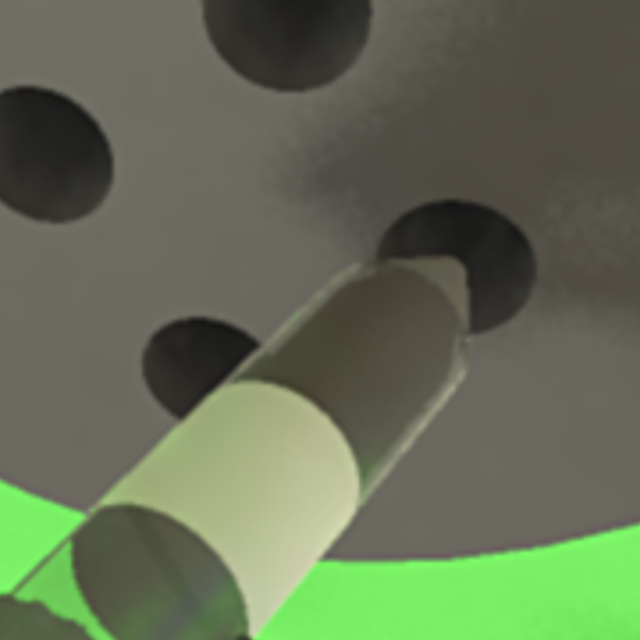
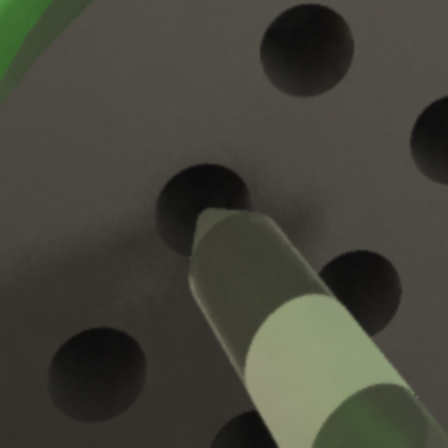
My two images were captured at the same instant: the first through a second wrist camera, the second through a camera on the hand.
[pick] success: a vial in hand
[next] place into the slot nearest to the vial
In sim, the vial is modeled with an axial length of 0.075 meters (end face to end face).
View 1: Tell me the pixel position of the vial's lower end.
x=447, y=274
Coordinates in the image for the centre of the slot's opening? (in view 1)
x=454, y=269
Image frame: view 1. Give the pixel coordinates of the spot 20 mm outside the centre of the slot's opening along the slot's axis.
x=423, y=390
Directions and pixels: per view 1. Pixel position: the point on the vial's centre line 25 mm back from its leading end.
x=336, y=395
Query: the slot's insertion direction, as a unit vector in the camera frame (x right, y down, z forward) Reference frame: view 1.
[0.30, -0.65, 0.70]
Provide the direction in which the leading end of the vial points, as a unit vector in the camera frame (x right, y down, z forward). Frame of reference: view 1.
[0.54, -0.52, 0.66]
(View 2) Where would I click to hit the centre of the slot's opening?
x=203, y=210
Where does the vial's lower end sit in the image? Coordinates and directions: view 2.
x=208, y=219
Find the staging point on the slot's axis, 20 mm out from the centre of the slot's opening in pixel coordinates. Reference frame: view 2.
x=210, y=282
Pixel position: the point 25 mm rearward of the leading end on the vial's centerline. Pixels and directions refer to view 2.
x=266, y=304
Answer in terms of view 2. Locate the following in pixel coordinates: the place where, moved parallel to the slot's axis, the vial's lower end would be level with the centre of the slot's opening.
x=207, y=213
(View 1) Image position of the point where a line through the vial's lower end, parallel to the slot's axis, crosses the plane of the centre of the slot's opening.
x=450, y=263
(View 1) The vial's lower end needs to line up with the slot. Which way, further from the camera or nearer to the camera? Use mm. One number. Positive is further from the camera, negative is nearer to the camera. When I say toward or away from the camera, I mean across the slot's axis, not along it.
1
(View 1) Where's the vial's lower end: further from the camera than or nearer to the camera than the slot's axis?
Nearer
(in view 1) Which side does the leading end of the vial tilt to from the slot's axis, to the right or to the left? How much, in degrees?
Right, 15°
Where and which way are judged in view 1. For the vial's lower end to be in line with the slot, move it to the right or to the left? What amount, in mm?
Right, 1 mm
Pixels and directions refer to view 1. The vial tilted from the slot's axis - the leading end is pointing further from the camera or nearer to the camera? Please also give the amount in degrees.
Further, 3°
